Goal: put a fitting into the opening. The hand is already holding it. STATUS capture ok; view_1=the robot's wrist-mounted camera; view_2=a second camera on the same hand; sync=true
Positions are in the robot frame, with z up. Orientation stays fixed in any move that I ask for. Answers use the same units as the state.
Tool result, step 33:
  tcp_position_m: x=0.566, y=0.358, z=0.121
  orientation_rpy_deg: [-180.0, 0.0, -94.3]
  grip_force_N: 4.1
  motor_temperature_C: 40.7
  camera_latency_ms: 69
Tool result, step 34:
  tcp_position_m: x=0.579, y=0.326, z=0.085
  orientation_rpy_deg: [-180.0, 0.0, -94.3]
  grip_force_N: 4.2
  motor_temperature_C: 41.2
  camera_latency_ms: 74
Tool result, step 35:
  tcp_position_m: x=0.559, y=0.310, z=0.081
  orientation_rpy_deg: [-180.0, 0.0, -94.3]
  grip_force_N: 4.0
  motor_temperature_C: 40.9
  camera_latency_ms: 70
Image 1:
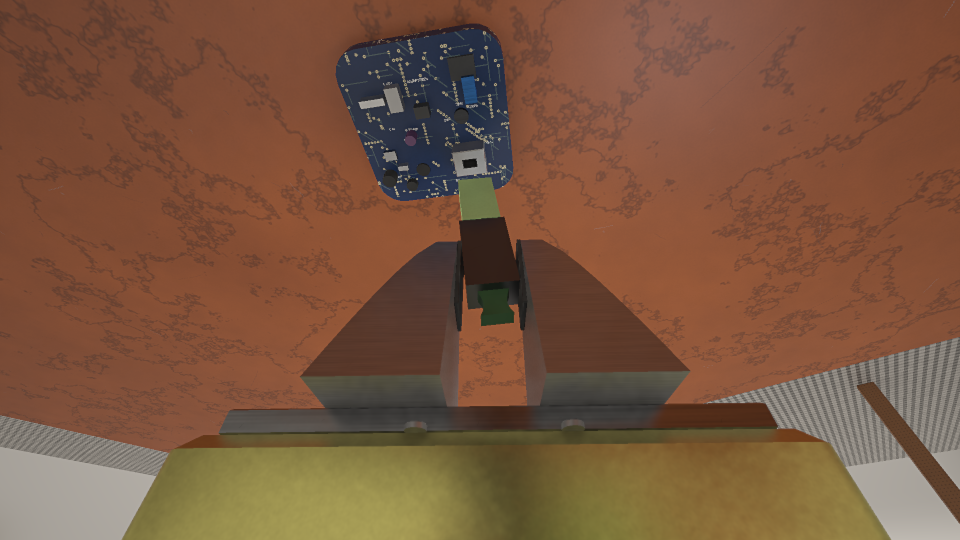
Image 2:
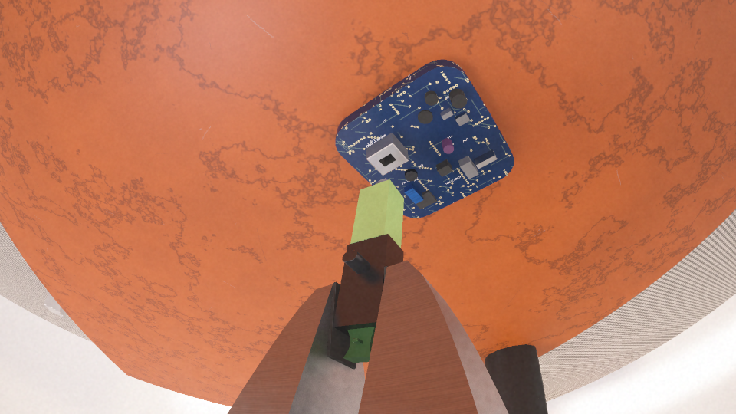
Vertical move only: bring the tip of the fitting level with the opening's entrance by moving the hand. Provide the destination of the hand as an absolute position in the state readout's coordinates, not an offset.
x=0.559, y=0.310, z=0.067
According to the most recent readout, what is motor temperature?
40.9 C
